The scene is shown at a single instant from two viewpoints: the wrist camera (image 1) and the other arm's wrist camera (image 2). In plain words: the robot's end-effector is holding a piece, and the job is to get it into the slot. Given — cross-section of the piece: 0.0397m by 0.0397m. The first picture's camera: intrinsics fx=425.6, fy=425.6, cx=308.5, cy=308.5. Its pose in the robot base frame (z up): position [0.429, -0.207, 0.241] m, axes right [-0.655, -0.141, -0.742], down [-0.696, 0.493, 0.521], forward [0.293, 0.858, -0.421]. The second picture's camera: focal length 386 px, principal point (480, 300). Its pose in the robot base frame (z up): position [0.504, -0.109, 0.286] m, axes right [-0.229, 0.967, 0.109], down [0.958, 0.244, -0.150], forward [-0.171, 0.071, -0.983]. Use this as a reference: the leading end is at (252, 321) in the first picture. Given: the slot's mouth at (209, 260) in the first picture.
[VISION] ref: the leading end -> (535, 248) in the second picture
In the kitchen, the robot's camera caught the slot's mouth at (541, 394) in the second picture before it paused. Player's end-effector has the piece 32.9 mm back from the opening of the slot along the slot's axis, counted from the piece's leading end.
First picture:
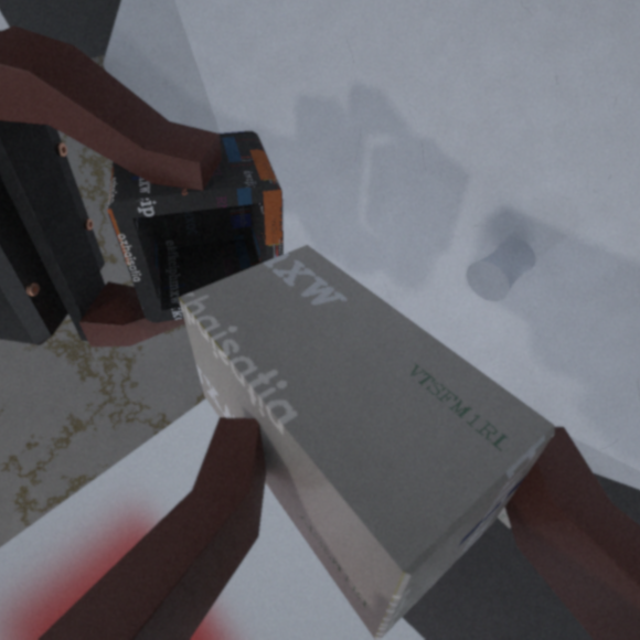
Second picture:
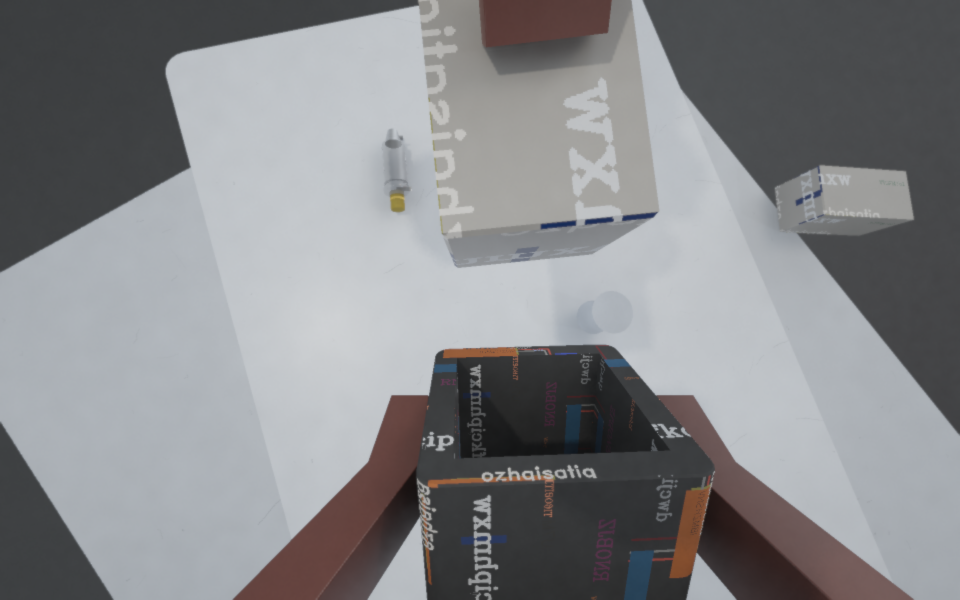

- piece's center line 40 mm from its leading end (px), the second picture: (516, 82)
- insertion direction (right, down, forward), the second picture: [0.01, 0.95, 0.32]
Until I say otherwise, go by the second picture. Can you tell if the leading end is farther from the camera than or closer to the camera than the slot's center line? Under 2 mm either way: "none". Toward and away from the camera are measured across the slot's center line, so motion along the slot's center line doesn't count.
farther
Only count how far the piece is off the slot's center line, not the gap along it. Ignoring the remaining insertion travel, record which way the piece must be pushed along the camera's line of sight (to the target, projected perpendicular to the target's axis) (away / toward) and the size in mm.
Toward, 9.3 mm
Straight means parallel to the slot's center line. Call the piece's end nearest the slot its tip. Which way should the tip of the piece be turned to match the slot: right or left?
Left
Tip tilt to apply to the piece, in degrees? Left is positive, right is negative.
+8°
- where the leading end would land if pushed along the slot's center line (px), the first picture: (236, 254)
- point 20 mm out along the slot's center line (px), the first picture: (215, 299)
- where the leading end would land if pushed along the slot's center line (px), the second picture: (531, 374)
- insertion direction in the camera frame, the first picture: [-0.26, -0.70, 0.67]
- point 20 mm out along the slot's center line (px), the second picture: (545, 314)
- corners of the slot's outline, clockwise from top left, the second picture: (457, 357), (599, 353), (670, 450), (452, 458)
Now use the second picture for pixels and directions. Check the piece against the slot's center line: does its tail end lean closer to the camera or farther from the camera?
farther
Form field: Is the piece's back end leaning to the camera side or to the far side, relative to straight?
The back end leans 21° to the far side.
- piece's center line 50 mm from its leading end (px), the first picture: (366, 439)
